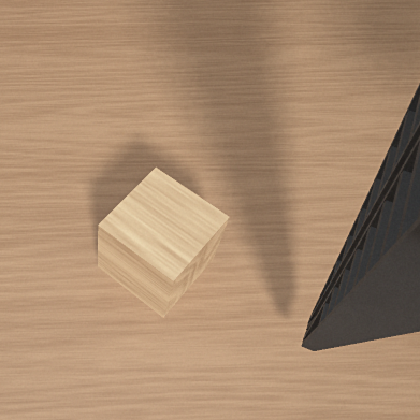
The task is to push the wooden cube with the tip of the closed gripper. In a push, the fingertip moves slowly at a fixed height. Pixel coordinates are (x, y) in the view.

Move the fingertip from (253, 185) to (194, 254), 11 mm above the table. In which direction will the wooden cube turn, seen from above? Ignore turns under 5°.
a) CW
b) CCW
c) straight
a
